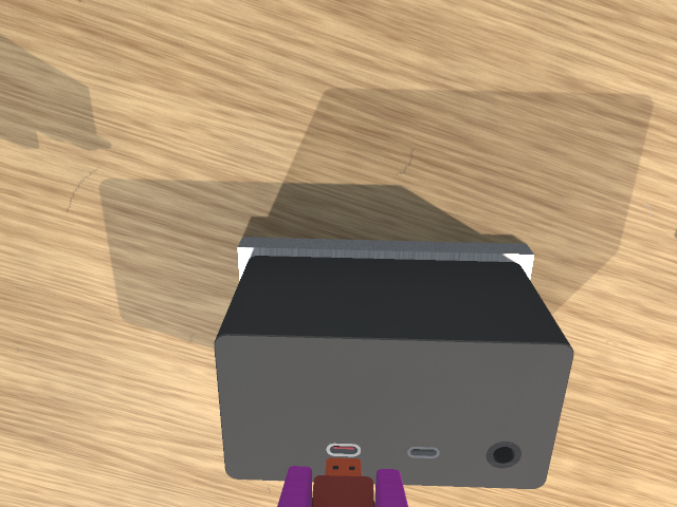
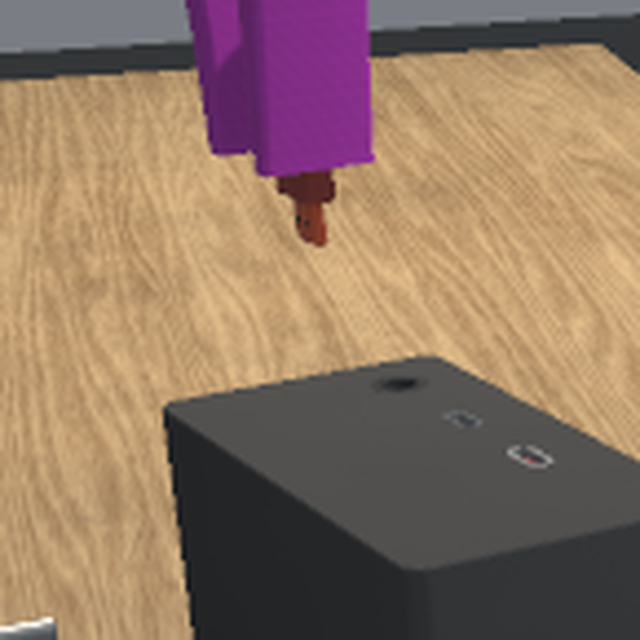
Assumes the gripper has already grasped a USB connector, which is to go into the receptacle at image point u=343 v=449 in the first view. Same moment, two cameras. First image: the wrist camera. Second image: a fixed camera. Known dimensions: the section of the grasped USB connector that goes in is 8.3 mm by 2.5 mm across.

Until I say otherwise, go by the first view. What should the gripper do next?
Tilt the USB connector's tail end 2.3 deg away from the camera, pivoting on its tip. Move the USB connector 3.65 cm away from the camera. Then push it straight in.
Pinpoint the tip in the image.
(343, 461)
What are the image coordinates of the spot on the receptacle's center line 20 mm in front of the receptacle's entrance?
(342, 499)
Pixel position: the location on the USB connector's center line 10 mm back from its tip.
(343, 495)
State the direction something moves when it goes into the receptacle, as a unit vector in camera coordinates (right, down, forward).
[0.03, -0.41, 0.91]
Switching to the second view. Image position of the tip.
(313, 241)
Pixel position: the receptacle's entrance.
(530, 456)
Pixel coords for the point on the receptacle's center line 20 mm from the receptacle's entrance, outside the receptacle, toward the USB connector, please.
(523, 342)
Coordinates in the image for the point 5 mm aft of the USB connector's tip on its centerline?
(308, 209)
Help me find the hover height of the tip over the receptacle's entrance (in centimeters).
4.22
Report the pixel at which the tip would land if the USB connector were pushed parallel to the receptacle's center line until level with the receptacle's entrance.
(338, 495)
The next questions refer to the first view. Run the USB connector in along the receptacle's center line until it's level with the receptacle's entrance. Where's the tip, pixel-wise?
(346, 356)
